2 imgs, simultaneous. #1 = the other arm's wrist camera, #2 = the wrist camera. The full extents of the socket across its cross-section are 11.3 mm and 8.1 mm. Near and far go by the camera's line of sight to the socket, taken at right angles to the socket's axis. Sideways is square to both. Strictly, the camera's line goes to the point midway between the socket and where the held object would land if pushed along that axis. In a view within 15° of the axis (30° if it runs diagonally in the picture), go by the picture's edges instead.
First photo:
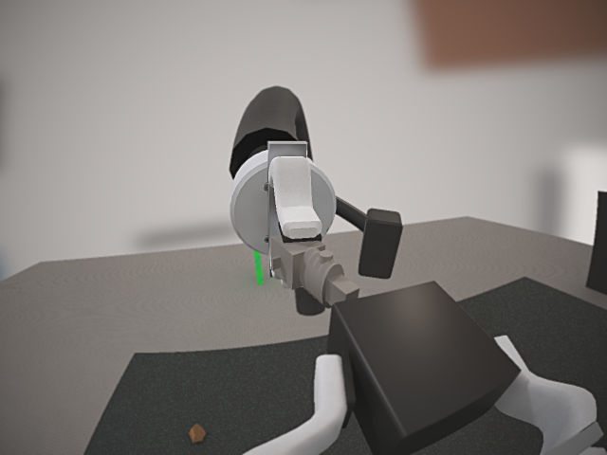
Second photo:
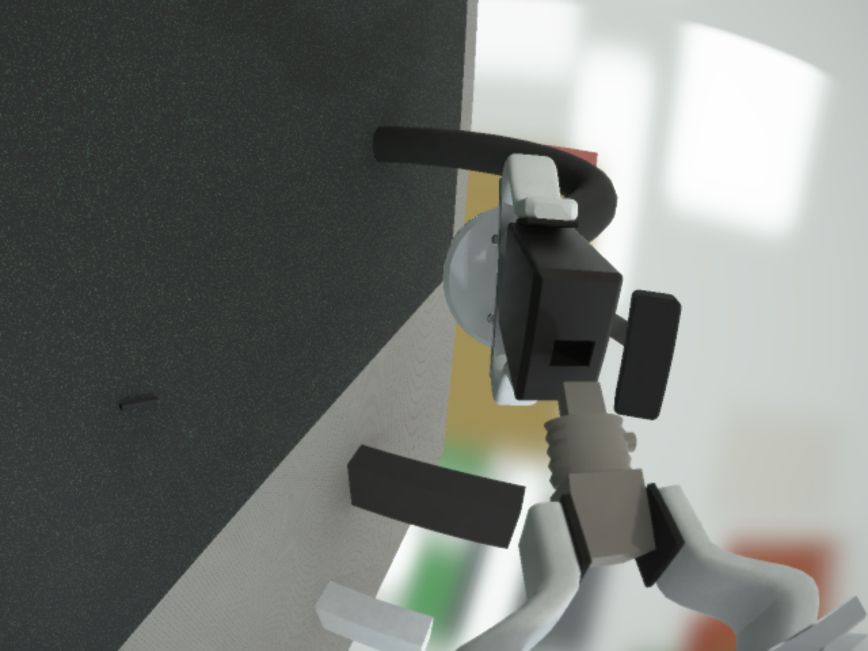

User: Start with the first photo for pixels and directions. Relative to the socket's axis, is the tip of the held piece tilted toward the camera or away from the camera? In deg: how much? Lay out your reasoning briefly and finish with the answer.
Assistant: Tip at [351, 301]
30 mm back along its center line: [304, 264]
If it were straight, that would be at [325, 259]
The difference has a component of 9.4 px toward the camera
At about 1.83 px/mm, that's 9.4 / 1.83 = 5.1 mm
Its rear end leans asin(5.1 / 30) = 10° that way, so its tip points away from the camera
So: Away, 10 degrees

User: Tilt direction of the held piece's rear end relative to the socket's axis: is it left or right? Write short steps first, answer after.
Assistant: Tip at [351, 301]
30 mm back along its center line: [304, 264]
If it were straight, that would be at [325, 259]
The difference has a component of 19.6 px left
At about 2.28 px/mm, that's 19.6 / 2.28 = 8.6 mm
Its rear end leans asin(8.6 / 30) = 17° that way, so its tip points right
So: Left

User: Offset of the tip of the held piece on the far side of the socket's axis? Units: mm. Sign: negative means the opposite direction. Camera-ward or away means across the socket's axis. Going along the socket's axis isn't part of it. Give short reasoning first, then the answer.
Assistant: The first photo: tip at [351, 301], socket at [374, 313]
The second photo: tip at [578, 388], socket at [572, 354]
Let g be the gap along the axis, d the offset away from the first photo's camera, and s the offset to the right in the first photo
s ≈ -4.7 mm
In the first photo it looks 8.3 mm out along the axis: 0.79 g - 0.61 d - 0.02 s = 8.3
In the second photo it looks -2.4 mm across the axis (right is positive): -0.44 d + 0.9 s = -2.4
Solving: g = 7.2 mm, d = -4.2 mm
So: -4.2

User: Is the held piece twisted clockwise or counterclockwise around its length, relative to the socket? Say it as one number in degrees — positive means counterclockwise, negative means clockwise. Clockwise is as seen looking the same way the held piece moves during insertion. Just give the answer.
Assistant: +1

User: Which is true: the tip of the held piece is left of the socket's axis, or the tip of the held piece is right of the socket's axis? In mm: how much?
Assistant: Left, 4.7 mm

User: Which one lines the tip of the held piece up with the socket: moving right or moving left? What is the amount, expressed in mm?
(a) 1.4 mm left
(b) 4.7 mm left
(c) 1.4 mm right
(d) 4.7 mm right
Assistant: d

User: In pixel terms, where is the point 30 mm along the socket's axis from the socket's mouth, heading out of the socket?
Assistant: [343, 268]

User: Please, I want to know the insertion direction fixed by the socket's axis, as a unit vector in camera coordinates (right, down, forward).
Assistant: [0.24, 0.40, -0.88]

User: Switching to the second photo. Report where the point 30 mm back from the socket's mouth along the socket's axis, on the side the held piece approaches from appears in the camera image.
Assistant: [606, 430]

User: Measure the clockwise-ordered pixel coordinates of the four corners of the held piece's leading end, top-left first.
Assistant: [564, 381], [598, 381], [591, 395], [558, 395]

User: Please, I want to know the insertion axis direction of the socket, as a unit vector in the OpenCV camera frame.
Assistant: [0.05, -0.46, 0.89]

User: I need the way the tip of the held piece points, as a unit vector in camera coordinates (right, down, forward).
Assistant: [0.05, -0.73, 0.68]

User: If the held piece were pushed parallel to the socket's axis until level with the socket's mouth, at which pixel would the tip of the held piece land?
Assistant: [571, 373]

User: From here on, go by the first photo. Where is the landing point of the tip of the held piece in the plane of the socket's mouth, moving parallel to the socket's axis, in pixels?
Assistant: [359, 314]
